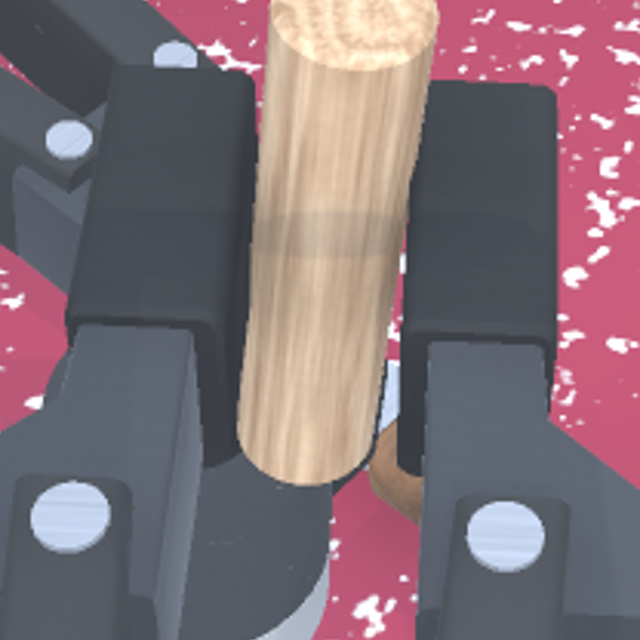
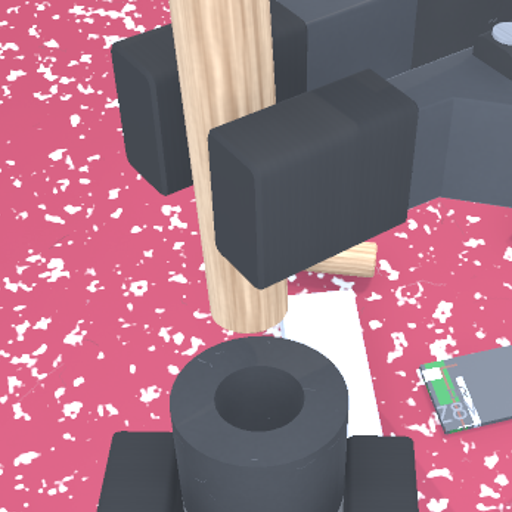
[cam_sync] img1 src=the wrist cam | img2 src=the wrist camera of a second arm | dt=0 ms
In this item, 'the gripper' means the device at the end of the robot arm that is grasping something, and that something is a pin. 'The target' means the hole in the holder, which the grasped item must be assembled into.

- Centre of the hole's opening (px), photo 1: x=189, y=408
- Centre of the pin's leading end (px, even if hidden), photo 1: x=304, y=432
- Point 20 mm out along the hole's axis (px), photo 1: x=181, y=260
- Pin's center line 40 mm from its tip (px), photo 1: x=344, y=92
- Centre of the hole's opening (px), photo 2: x=259, y=397
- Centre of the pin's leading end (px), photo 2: x=249, y=311
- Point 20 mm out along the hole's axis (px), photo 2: x=254, y=286
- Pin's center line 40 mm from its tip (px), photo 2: x=222, y=34
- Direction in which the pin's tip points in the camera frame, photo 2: [0.02, 0.68, 0.73]
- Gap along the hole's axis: 6 mm
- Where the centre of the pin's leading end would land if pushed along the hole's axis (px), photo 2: x=251, y=340
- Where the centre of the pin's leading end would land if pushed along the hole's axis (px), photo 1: x=304, y=471
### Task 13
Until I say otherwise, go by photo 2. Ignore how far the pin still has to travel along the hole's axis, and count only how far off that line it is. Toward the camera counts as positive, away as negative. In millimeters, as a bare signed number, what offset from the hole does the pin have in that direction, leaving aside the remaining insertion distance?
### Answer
-12
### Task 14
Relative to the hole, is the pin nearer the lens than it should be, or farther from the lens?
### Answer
Farther
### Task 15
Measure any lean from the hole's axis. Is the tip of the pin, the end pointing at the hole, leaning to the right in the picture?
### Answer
Yes
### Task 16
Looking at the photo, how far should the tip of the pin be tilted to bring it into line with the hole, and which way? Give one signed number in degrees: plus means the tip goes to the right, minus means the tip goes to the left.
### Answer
-2°
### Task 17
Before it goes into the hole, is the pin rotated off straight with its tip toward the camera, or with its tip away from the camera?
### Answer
It's rotated with its tip toward the camera.
